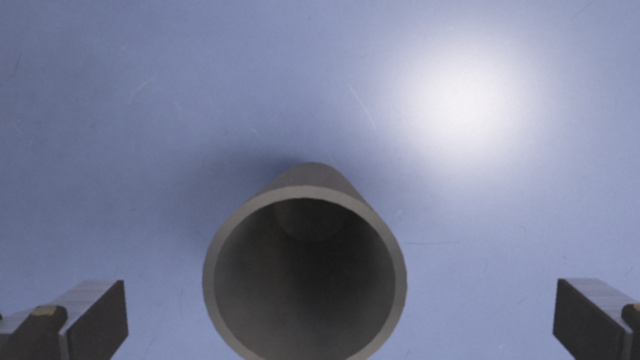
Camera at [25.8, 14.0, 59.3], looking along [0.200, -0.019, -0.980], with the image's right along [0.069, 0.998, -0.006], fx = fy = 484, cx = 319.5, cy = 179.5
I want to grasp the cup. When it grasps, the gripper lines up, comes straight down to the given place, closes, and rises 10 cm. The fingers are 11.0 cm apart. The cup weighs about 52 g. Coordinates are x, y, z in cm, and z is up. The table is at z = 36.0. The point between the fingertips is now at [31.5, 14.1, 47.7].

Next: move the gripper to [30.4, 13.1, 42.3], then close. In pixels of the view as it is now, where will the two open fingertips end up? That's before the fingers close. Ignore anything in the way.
[155, 212] and [458, 210]

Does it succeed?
Yes.
